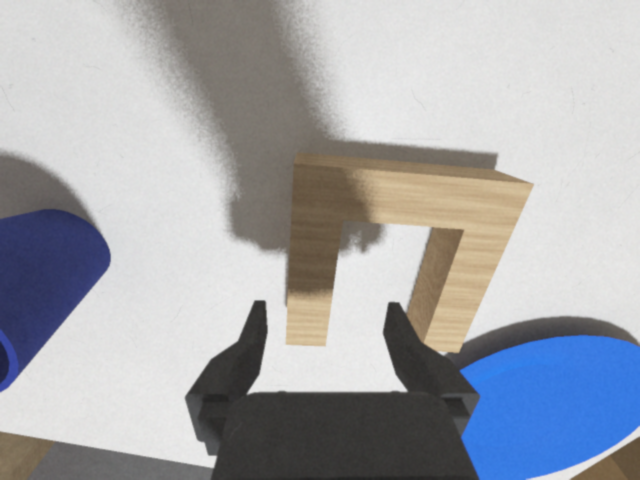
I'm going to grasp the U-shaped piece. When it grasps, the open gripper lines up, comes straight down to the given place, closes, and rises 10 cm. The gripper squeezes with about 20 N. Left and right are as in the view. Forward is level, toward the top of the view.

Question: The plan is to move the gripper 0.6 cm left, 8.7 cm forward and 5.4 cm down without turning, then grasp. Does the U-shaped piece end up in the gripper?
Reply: No.

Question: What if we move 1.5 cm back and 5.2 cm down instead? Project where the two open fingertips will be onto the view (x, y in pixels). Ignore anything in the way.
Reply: [279, 281] and [365, 282]

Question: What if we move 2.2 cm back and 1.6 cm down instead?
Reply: [274, 326] and [374, 327]
